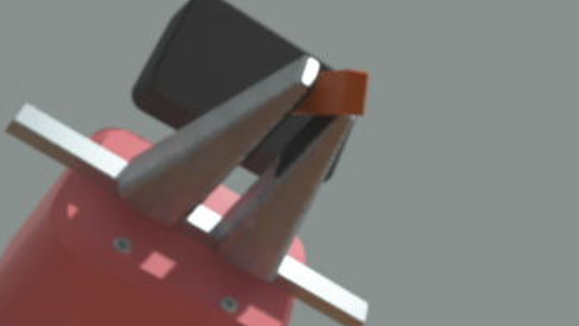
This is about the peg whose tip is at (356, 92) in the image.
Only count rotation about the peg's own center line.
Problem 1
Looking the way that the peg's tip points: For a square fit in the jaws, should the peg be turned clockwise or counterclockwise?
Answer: counterclockwise
